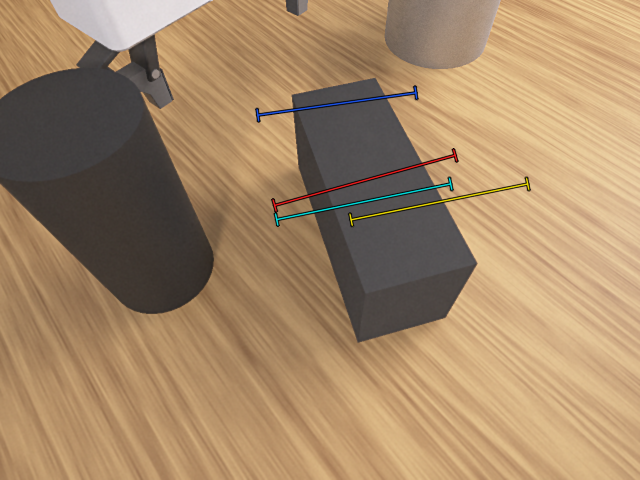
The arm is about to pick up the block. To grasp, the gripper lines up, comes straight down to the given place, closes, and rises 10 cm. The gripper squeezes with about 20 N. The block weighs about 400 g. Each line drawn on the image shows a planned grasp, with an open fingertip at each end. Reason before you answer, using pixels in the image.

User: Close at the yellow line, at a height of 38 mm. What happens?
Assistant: Open fingertips: (351, 219) and (527, 183)
Way in: a finger hits the block at (354, 198).
Answer: A finger hits the block on the way in.
